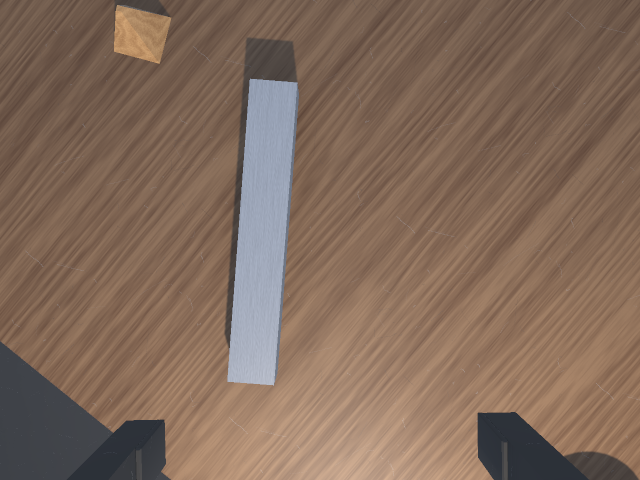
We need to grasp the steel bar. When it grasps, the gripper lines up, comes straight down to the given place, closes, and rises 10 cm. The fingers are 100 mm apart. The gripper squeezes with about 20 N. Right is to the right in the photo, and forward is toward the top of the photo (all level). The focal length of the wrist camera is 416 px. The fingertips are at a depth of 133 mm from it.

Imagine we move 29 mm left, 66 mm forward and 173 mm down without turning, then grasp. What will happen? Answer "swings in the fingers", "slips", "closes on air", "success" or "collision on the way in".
success

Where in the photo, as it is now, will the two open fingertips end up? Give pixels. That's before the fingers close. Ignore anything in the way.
(211, 232) and (347, 229)

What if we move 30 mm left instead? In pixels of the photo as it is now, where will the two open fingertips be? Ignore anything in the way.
(72, 442) and (384, 435)

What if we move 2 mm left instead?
(158, 441) and (470, 434)
